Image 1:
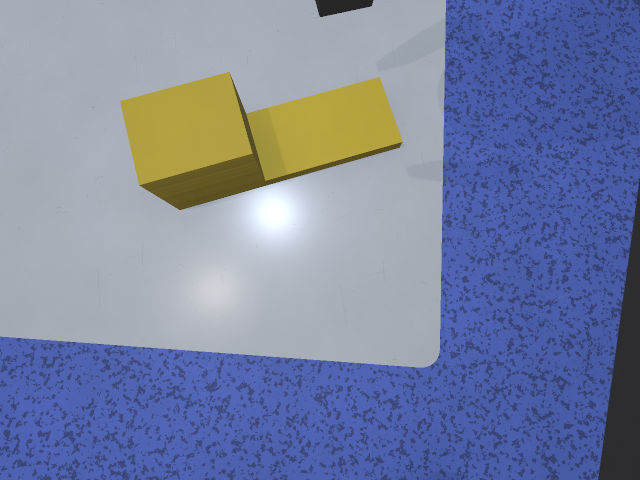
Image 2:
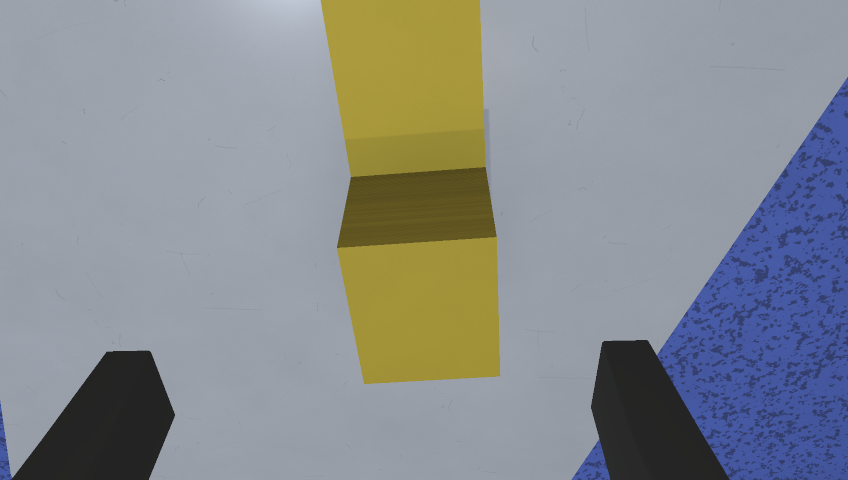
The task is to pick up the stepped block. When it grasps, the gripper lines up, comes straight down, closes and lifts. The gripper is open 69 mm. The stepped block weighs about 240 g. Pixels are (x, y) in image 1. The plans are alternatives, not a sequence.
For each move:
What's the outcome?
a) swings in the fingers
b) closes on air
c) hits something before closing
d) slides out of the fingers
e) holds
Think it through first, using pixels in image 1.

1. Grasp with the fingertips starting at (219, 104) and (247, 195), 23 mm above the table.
Way in: clear.
The fingers overlap it by 36 mm from their tips.
Width at the pads: 53 mm
Once gripped, the pads press on it head-on.
Weight: about 240 g
Center of mass: (230, 144), 1 mm horizontally from the middle of where it's gripped
The pads can hold that.
Answer: e

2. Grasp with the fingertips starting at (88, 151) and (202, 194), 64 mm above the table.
Way in: clear.
Between the pads: nothing. They close 5 mm short of it.
Answer: b
